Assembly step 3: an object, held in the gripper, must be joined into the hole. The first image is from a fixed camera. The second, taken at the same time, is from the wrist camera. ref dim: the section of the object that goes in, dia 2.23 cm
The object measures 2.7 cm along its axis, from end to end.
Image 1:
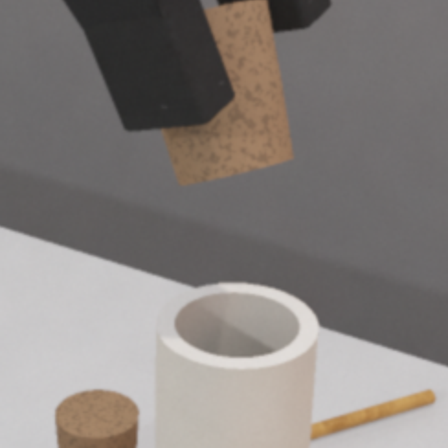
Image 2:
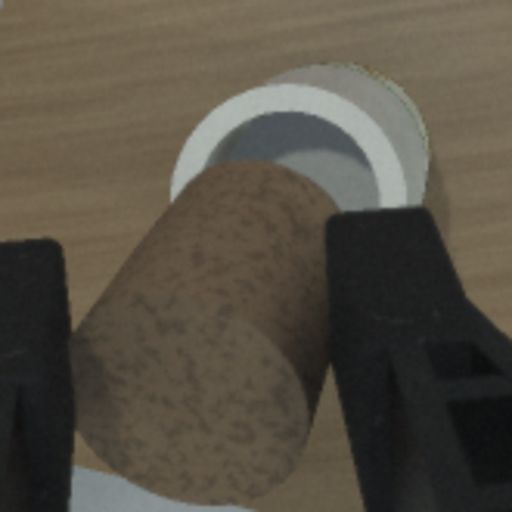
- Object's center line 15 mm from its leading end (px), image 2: [220, 325]
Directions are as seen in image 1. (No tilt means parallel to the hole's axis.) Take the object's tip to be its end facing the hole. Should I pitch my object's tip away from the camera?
Yes.
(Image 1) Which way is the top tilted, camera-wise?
Away from the camera.
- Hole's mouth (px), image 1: [237, 323]
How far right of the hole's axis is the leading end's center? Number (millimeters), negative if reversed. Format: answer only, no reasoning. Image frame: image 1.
-1.2
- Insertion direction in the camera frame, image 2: [0.09, 0.02, 1.00]
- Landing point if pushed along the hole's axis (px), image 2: [288, 214]
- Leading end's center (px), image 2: [261, 243]
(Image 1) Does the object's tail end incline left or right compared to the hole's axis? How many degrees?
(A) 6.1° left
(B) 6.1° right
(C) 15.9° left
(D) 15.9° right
C
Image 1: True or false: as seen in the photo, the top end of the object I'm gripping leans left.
True
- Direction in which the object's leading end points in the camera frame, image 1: [0.23, 0.96, 0.13]
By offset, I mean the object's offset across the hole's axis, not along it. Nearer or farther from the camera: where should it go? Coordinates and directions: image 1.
nearer
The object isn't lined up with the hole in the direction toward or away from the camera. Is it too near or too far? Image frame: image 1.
Too far
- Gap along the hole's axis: 30.3 mm
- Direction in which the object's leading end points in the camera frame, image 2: [0.25, -0.41, 0.88]
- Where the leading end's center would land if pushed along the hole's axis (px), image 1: [230, 321]
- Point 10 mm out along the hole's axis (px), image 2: [279, 211]
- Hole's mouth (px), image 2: [287, 203]
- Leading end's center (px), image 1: [236, 171]
